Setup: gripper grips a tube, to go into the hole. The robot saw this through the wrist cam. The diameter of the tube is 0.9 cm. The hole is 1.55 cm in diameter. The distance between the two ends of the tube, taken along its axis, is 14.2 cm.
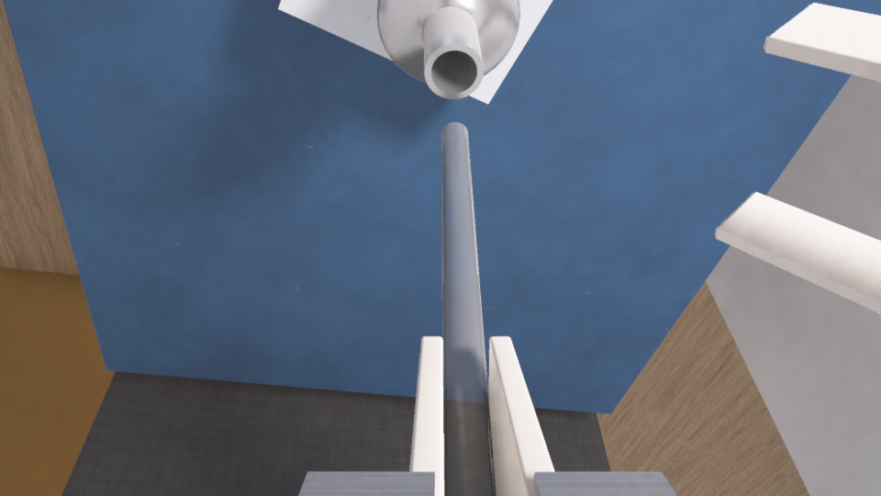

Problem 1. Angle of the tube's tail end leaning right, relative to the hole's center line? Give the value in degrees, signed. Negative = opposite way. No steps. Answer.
-1
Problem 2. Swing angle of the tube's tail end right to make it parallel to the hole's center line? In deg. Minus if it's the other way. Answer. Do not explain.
+1
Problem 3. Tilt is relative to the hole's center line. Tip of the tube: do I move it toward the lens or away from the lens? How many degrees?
Toward the lens, 5°
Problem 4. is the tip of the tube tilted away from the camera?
yes
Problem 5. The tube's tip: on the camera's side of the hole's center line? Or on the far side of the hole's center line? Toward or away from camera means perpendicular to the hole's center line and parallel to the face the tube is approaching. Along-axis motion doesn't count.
Far side
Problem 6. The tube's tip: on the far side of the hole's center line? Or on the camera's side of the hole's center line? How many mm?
17 mm to the far side
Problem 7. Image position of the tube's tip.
[454, 134]
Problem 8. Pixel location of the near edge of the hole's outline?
[452, 50]
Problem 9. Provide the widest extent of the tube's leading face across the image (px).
26
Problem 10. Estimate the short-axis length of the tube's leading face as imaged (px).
24
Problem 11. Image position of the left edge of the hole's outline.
[431, 75]
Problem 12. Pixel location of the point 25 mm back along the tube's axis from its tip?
[456, 171]
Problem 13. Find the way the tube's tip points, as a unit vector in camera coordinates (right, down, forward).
[0.00, -0.61, 0.79]
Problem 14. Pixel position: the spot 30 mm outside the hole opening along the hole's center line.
[459, 119]
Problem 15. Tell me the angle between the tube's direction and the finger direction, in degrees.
26
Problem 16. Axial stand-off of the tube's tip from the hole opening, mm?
11 mm
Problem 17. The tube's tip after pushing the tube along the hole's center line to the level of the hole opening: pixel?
[453, 117]
